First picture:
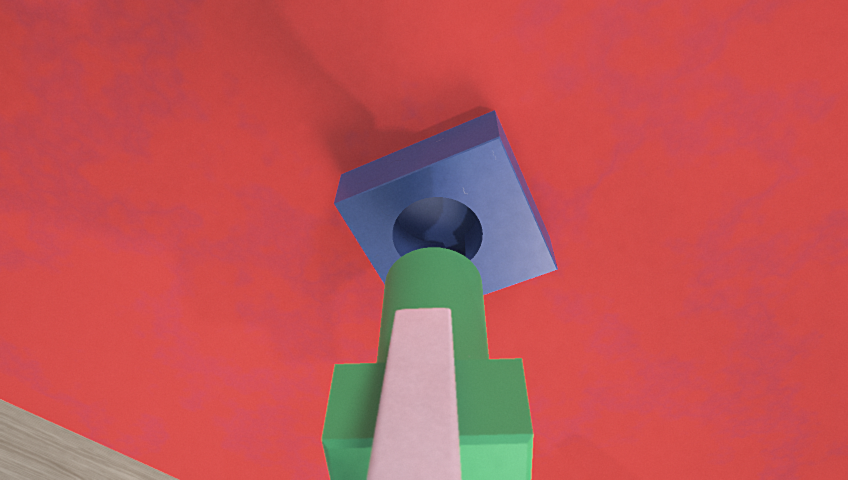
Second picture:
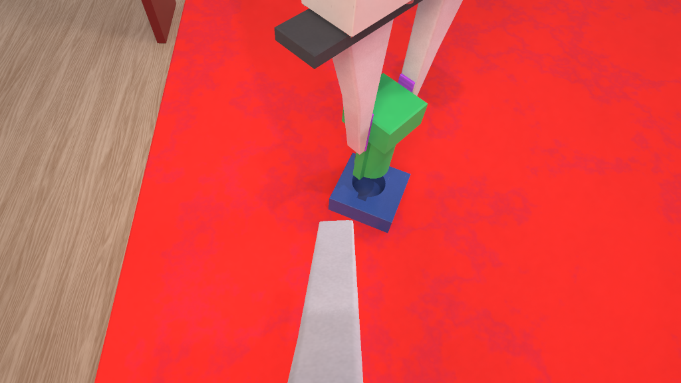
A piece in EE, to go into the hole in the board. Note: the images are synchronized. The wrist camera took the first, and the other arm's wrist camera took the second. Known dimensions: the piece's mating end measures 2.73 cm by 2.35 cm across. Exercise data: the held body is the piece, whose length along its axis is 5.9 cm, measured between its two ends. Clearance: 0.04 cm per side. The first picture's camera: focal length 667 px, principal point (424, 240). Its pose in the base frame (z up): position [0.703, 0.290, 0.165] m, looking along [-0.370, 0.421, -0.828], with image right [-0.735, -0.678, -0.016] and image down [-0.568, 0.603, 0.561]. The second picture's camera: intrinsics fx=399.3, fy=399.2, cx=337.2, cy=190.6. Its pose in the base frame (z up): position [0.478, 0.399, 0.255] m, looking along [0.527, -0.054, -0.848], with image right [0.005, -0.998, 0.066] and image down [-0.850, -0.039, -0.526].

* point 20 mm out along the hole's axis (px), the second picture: (372, 166)
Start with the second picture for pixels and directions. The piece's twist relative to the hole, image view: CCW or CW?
CW
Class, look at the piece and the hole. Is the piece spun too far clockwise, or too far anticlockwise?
clockwise
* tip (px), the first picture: (433, 287)
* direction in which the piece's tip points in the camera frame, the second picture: [-0.07, 0.53, 0.85]
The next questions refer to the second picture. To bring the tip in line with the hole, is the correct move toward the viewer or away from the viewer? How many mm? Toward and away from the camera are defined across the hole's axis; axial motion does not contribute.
0.2 mm toward
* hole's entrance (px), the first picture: (437, 236)
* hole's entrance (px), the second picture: (368, 182)
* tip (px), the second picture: (371, 164)
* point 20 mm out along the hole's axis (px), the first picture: (437, 281)
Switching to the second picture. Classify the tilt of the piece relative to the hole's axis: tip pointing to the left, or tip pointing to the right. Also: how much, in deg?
0 degrees
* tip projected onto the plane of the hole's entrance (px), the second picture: (367, 181)
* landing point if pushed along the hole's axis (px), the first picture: (433, 237)
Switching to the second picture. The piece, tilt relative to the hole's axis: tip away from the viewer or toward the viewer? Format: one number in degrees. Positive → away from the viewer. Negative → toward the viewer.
0
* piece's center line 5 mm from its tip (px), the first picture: (433, 300)
